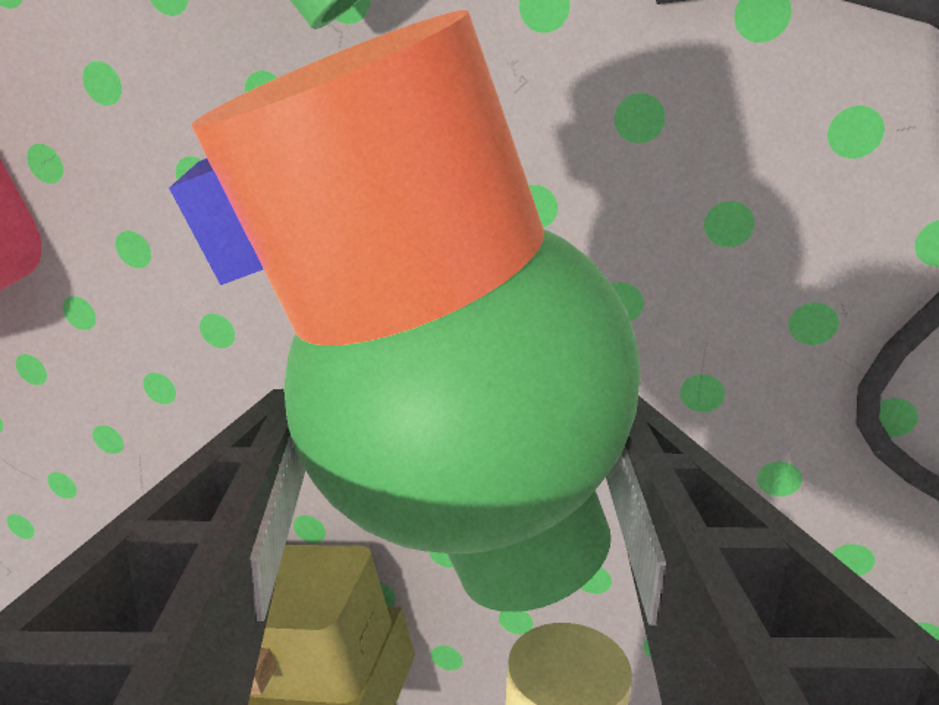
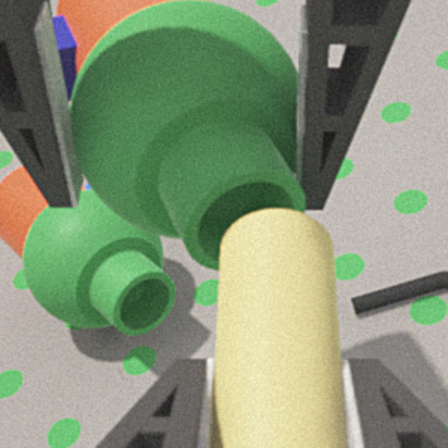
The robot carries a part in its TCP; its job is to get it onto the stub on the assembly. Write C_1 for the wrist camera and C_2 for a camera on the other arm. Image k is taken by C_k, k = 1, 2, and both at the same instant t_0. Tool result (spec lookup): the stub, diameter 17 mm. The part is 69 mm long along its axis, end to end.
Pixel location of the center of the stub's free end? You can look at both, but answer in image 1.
(569, 666)

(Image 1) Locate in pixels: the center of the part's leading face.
(535, 554)

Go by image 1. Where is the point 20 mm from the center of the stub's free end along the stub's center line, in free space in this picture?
(581, 549)

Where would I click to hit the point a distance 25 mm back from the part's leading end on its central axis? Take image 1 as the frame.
(472, 406)

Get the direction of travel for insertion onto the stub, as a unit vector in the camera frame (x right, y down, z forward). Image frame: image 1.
[-0.03, 0.90, 0.43]

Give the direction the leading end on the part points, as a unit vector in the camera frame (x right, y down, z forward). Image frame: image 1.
[0.35, 0.84, 0.41]

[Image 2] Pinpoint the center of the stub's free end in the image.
(277, 251)

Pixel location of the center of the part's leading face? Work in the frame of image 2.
(246, 223)

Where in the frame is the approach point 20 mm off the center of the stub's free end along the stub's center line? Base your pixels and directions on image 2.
(277, 166)

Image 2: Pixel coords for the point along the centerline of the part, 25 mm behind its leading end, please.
(197, 136)

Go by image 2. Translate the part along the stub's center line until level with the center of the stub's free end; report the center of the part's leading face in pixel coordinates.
(244, 283)

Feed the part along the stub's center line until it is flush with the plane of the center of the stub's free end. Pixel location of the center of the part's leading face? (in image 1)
(529, 630)

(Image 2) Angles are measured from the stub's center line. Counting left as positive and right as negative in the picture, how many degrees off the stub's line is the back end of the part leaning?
22.0°

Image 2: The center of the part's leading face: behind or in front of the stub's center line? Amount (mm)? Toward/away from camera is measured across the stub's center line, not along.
6.9 mm behind

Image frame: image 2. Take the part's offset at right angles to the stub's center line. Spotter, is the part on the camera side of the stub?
No

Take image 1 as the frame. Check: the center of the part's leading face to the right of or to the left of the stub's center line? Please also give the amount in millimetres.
6.1 mm left

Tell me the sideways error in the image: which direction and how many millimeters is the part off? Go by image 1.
Left, 6.1 mm

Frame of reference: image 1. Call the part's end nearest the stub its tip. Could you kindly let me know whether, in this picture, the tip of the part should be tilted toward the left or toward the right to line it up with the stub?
The tip should be tilted toward the left.

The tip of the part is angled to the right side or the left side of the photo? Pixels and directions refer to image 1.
It is angled to the right side.
